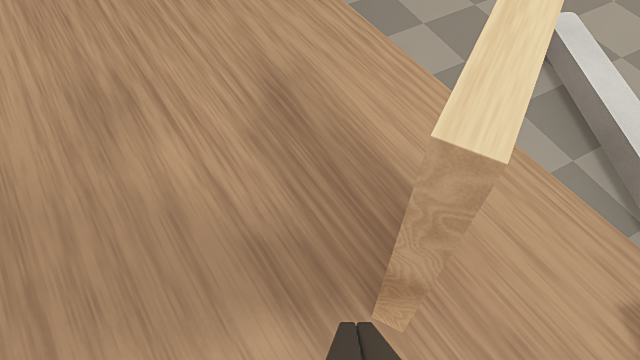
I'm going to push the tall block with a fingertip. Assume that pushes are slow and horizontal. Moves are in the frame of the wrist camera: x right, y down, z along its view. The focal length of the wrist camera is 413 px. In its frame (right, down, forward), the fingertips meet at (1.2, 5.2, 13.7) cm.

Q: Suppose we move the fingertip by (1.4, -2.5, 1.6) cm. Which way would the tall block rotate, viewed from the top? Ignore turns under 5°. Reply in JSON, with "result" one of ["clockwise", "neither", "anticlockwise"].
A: {"result": "clockwise"}

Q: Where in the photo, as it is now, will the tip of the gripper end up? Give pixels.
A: (389, 253)
